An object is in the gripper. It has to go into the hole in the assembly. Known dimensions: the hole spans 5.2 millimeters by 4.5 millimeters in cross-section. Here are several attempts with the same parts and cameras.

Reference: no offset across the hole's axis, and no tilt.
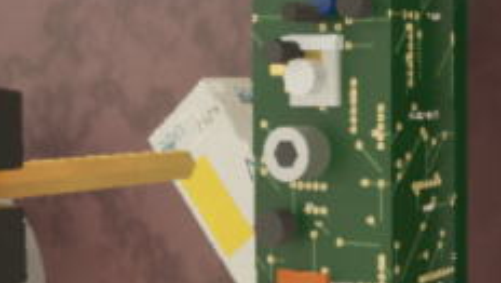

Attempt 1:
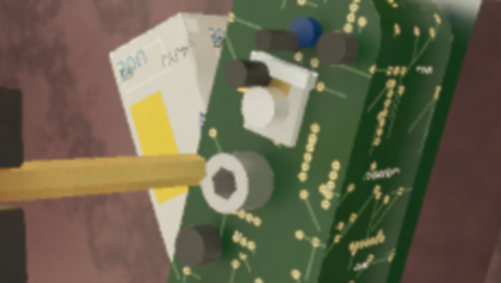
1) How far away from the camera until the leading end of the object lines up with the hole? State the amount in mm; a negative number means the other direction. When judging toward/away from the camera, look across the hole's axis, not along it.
+1.8
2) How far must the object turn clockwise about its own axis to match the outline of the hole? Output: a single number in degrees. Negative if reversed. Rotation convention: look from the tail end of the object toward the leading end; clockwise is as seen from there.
-4
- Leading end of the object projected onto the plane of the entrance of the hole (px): (231, 165)
